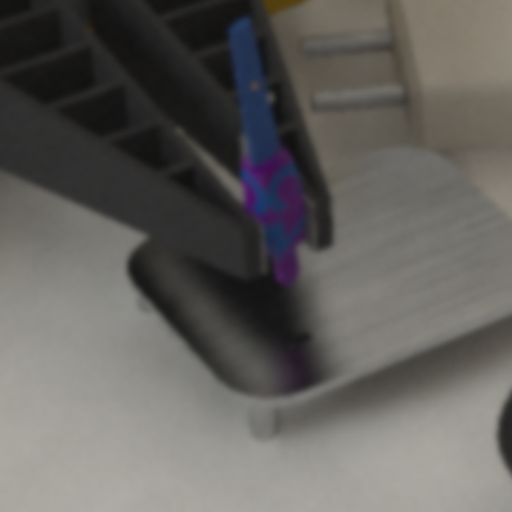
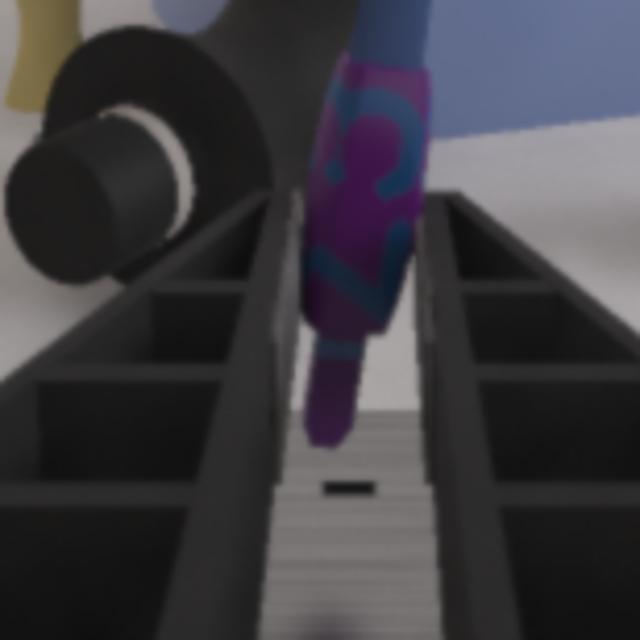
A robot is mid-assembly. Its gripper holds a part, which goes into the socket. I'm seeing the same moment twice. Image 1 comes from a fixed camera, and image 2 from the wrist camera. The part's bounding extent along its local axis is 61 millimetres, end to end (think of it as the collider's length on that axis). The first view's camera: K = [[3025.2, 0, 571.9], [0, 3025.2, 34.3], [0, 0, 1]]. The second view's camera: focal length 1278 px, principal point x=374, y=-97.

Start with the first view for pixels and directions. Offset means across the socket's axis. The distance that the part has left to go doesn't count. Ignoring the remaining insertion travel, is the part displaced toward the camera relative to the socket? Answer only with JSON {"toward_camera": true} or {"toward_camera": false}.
{"toward_camera": false}

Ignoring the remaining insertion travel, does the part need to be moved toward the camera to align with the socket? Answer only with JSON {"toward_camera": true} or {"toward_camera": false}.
{"toward_camera": true}

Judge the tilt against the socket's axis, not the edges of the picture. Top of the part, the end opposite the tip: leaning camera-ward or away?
Camera-ward

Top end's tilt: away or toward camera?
toward

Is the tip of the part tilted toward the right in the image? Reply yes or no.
yes

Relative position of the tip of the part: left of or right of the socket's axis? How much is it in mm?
Left, 1 mm

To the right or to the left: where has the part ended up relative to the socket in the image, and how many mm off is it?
To the left, 1 mm

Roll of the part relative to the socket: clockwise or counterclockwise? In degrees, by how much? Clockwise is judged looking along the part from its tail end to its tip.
Unclear from this view: somewhere between 7° counterclockwise and 35° counterclockwise. I'd look again from closer, or from another side.

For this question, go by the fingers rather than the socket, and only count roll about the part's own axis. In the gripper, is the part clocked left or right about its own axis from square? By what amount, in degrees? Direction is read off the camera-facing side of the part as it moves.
Hard to tell from this view: somewhere between 8° left and 20° right. A closer look or another angle would help.
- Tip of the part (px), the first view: x=290, y=282
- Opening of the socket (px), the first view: x=299, y=339
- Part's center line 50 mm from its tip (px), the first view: x=249, y=75
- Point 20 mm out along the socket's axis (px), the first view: x=294, y=247
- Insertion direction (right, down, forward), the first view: [-0.01, 0.83, 0.56]
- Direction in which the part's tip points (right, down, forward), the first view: [0.07, 0.72, 0.69]
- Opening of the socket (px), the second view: x=348, y=488
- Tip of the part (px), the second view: x=322, y=445
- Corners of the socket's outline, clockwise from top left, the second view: x=322, y=480, x=375, y=480, x=375, y=496, x=321, y=496
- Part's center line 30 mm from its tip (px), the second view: x=383, y=78
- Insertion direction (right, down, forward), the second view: [0.00, 0.99, 0.16]
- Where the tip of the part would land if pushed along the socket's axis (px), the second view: x=323, y=533
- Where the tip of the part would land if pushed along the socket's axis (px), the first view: x=291, y=317
